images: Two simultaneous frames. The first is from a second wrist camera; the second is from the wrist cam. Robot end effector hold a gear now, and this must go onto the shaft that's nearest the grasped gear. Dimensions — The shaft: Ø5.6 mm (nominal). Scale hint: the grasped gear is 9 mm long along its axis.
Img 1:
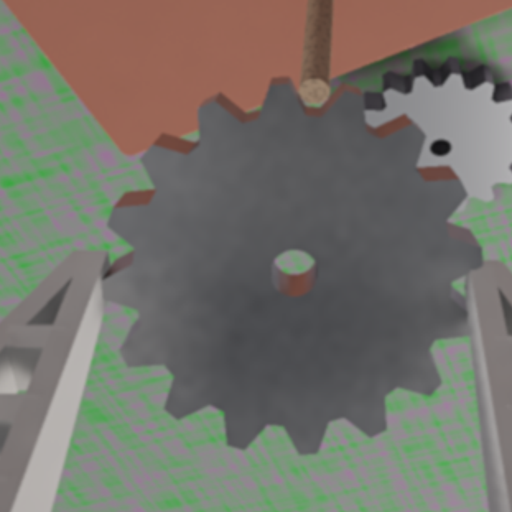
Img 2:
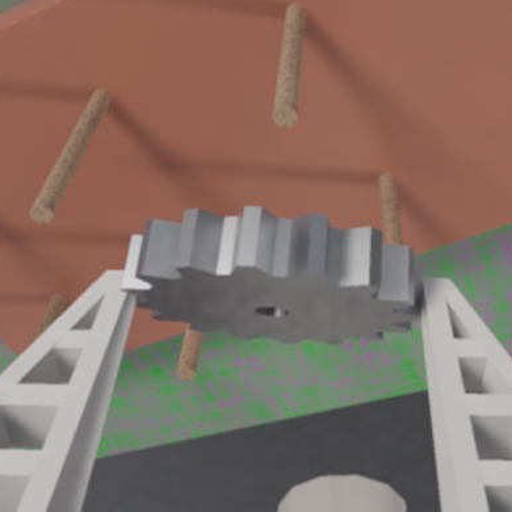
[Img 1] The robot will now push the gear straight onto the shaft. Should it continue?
Not yet. Tilt the gear's rear end 28° away from the viewer, pivoting on its leading end. Move the gear 1.2 mm to the right and 2.2 mm away from the viewer. Then slide it straight on.
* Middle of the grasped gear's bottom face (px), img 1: (294, 252)
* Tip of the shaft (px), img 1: (314, 91)
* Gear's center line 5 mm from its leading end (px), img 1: (294, 264)
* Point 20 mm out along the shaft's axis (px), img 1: (309, 162)
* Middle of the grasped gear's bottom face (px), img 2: (277, 261)
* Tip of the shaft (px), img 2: (285, 116)
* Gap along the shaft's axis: 42.6 mm
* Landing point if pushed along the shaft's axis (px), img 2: (289, 125)
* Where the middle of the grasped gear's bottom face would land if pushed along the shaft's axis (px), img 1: (308, 81)
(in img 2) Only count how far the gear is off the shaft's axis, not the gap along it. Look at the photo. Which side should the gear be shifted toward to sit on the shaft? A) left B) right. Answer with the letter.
A
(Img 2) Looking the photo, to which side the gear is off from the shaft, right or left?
Right
